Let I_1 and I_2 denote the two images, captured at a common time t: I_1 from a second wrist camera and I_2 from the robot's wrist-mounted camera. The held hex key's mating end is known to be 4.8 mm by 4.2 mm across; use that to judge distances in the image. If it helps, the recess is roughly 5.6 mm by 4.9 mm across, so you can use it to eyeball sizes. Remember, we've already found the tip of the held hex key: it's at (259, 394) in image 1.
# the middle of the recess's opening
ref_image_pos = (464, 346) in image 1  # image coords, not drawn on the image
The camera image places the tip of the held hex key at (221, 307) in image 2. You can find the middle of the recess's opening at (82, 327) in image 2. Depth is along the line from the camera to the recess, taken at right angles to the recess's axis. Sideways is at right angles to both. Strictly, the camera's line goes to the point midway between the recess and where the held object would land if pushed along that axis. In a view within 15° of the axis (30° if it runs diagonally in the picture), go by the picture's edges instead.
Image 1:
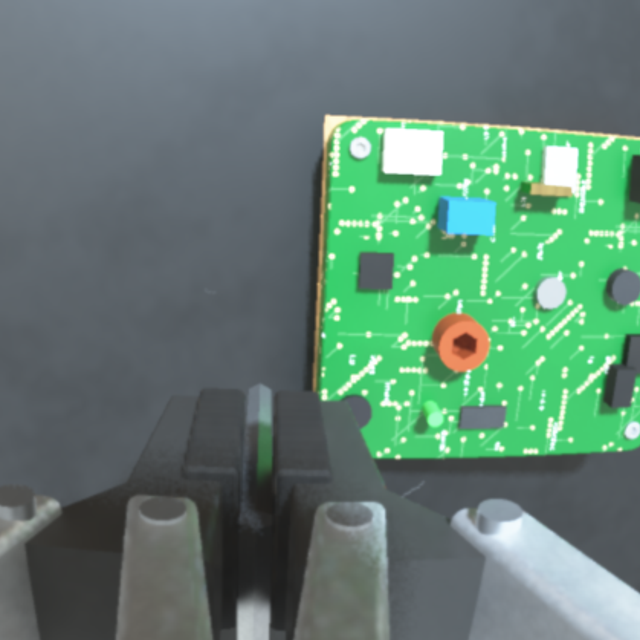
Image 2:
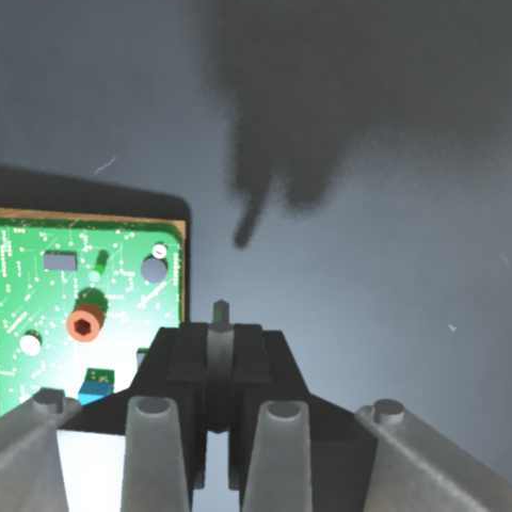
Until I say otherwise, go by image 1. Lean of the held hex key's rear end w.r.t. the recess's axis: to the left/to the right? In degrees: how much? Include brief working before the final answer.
Tip at (259, 394)
50 mm back along its center line: (255, 532)
If it were straight, that would be at (255, 532)
The difference has a component of 0.0 px to the left
At about 7.74 px/mm, that's 0.0 / 7.74 = 0.0 mm
Its rear end leans asin(0.0 / 50) = 0° that way
Final answer: 0 degrees
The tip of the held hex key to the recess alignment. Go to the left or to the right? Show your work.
Tip at (259, 394), recess at (464, 346)
Gap along the axis ≈ 2.8 mm
Pushed straight in, it lands at (259, 389)
Its miss has a component of 207.7 px to the left
Scale that way ≈ 5.19 px/mm
Offset = 207.7 / 5.19 = 40.0 mm
Final answer: Right
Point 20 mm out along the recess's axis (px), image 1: (494, 380)
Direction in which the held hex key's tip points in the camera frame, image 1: [-0.01, -0.16, 0.99]
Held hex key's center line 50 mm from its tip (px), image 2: (218, 413)
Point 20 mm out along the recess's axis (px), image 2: (62, 360)
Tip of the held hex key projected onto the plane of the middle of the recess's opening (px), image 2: (221, 303)
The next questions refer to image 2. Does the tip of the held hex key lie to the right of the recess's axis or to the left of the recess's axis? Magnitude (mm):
Right, 34.4 mm
